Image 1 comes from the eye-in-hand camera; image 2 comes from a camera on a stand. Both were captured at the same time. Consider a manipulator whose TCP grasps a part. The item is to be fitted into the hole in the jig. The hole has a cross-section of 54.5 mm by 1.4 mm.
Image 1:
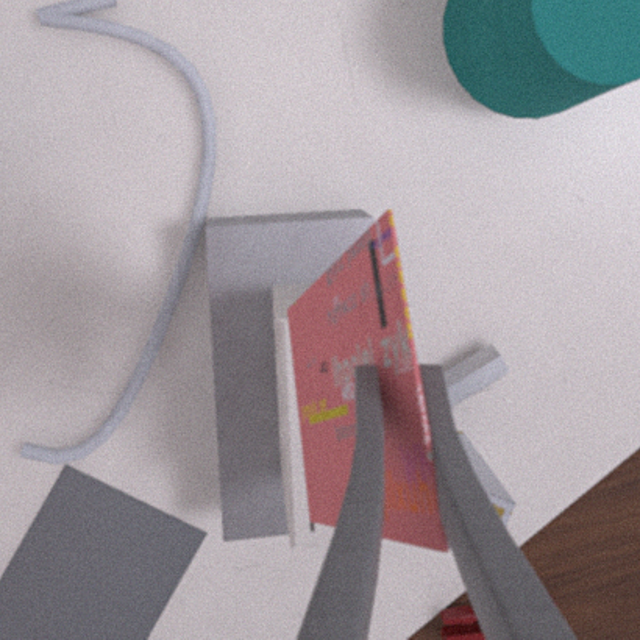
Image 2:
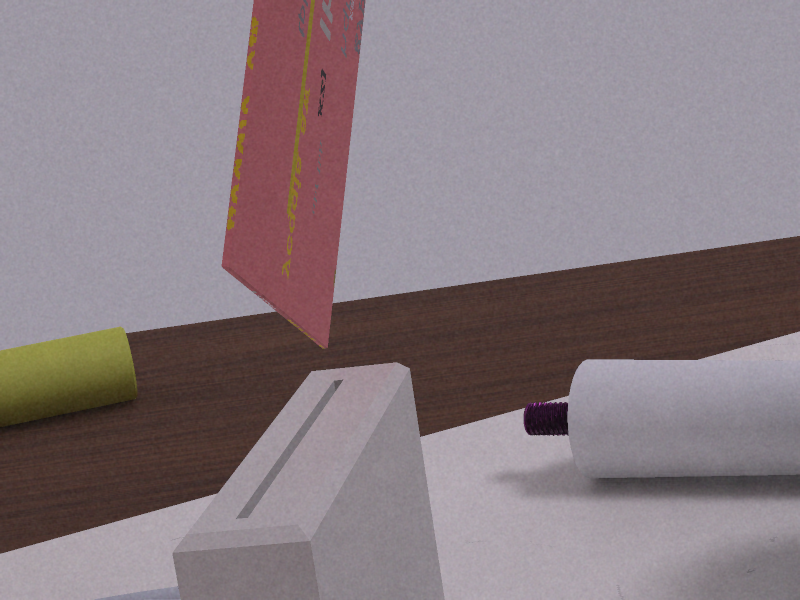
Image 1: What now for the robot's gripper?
Tilt the part's back end 13.5° to the left and 23.0° further from the camera, pivoting on its tip. Move the part 0.001 m to the right and 0.014 m further from the camera. Then guide it straight in.
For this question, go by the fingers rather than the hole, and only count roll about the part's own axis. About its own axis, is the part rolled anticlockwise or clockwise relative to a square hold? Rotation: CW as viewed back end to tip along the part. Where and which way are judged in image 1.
anticlockwise
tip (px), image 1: (299, 410)
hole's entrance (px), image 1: (308, 439)
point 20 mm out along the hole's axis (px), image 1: (315, 471)
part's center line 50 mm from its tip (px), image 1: (352, 390)
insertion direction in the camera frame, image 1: [-0.12, -0.05, 0.99]
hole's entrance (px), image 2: (296, 441)
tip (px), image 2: (280, 313)
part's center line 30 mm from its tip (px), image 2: (306, 87)
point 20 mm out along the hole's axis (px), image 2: (269, 281)
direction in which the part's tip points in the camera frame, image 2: [-0.10, 0.98, -0.19]
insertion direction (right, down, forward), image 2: [0.15, 0.97, 0.20]
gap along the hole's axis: 0.013 m
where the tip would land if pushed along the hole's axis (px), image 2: (296, 410)
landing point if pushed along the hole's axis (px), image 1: (295, 393)
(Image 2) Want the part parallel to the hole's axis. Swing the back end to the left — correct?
yes
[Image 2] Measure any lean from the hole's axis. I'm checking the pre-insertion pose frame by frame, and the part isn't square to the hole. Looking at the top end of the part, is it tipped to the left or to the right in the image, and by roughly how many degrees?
To the right, about 15.7°
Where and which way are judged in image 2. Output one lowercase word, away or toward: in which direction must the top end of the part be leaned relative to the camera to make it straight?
toward
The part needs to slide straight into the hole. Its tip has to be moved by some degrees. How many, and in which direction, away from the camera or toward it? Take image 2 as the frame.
21.6 degrees, away from the camera.
